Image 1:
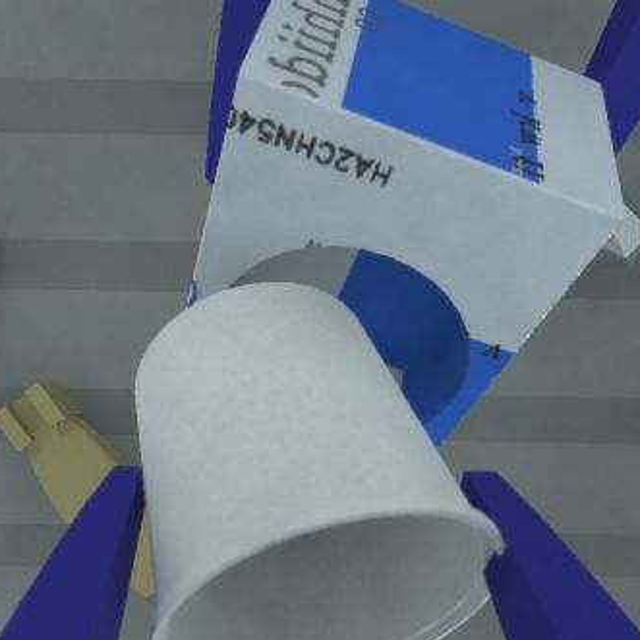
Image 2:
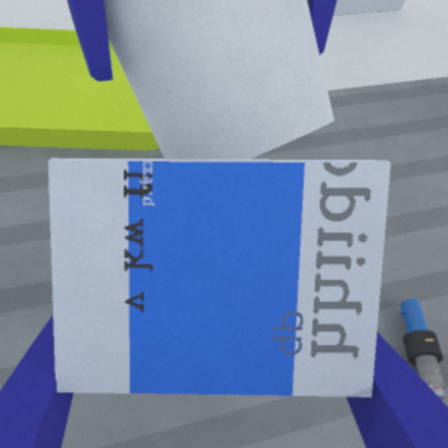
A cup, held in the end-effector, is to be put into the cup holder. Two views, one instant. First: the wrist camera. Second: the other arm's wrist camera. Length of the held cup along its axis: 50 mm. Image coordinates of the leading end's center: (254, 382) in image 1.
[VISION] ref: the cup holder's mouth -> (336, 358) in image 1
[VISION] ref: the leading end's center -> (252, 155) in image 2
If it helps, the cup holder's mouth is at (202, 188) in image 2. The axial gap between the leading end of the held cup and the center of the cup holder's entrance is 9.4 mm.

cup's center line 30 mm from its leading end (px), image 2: (212, 42)
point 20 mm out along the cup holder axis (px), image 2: (203, 111)

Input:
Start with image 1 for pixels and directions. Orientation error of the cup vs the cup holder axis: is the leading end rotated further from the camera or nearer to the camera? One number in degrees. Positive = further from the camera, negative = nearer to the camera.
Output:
5

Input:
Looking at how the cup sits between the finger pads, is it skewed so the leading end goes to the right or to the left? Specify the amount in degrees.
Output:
left, 14°
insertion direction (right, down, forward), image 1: [0.19, -0.80, 0.57]
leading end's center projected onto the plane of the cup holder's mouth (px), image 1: (263, 348)
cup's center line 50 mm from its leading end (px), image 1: (332, 619)
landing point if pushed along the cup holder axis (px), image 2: (251, 190)

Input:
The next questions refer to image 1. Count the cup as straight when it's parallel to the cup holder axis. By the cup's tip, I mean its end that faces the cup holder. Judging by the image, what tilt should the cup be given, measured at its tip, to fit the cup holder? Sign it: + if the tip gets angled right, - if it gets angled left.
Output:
24°
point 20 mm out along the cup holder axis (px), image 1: (321, 436)

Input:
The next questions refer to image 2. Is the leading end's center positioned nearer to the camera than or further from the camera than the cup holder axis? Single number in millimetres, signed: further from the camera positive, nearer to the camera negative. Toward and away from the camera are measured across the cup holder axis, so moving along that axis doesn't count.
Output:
5

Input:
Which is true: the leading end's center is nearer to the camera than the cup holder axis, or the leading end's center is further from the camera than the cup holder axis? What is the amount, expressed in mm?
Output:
further, 5 mm
